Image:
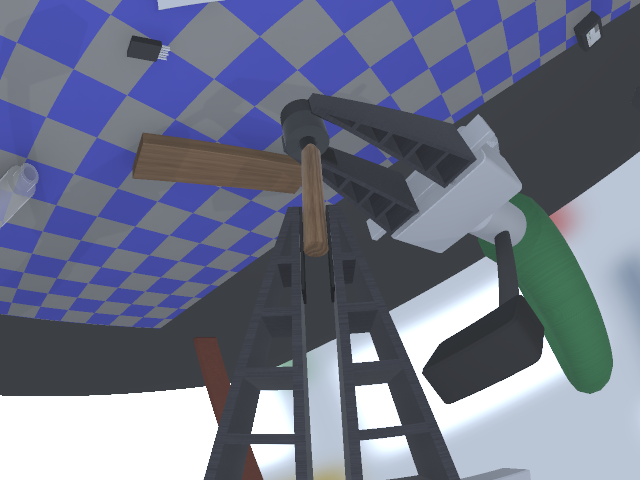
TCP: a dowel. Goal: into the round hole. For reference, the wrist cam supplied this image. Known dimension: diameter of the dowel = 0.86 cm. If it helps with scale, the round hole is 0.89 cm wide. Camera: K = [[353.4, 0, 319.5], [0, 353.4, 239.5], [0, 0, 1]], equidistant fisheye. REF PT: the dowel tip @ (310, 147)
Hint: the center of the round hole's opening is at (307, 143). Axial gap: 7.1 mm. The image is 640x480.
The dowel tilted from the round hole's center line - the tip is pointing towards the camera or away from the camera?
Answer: Away
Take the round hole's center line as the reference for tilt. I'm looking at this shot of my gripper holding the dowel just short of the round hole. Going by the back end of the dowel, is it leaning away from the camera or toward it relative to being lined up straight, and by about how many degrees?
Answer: Toward the camera, 7°
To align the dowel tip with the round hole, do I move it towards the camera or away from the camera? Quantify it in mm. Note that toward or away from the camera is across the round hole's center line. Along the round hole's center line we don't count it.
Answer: 3 mm away
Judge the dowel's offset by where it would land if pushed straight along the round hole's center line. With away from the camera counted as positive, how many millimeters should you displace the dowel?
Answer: 3 mm
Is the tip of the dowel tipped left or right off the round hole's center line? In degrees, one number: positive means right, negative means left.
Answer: +7
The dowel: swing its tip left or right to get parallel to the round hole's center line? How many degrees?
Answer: 7° left
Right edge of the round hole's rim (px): (316, 141)
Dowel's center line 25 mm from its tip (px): (312, 181)
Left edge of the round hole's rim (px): (298, 145)
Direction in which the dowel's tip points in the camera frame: [-0.05, -0.76, 0.65]
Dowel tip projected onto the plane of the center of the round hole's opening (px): (307, 138)
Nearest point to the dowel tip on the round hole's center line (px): (310, 152)
